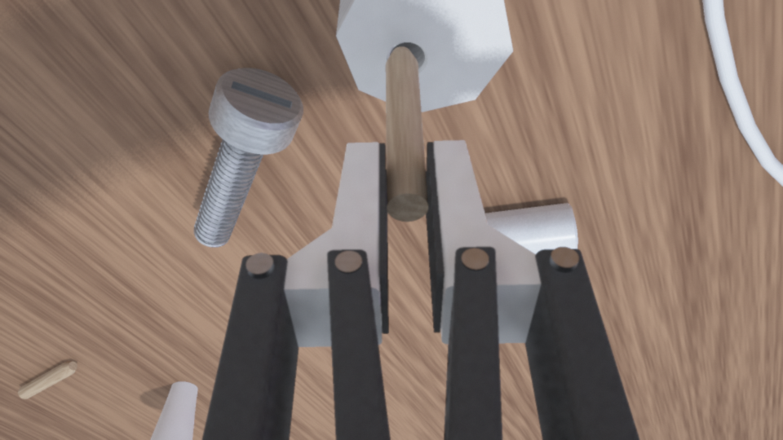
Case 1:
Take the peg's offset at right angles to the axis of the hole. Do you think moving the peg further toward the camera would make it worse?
Yes

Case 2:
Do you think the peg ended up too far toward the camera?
Yes

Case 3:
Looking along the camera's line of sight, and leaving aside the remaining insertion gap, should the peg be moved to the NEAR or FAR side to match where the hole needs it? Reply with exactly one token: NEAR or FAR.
FAR

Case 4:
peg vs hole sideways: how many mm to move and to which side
2 mm, right
